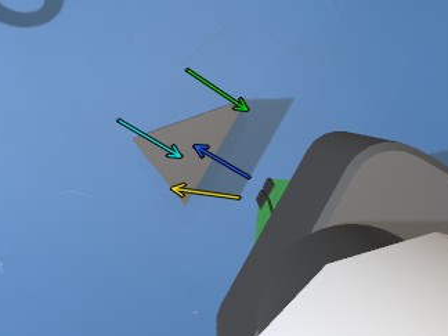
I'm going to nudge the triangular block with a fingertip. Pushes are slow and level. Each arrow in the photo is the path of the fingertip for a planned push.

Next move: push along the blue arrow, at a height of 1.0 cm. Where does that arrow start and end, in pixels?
From (248, 177) to (195, 146)

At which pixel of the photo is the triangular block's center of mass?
(189, 144)

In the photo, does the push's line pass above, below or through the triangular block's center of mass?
Through it

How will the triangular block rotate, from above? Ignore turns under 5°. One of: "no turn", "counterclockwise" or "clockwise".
no turn
